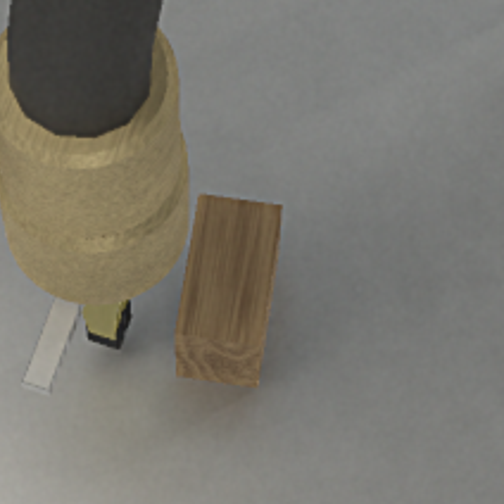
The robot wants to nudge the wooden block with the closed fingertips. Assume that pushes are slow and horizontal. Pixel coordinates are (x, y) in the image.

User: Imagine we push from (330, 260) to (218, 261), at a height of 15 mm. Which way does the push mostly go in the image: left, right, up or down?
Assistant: left

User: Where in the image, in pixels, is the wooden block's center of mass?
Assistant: (228, 291)

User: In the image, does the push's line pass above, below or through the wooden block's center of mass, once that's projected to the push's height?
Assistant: Above it

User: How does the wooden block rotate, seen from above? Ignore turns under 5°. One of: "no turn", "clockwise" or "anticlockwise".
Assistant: anticlockwise
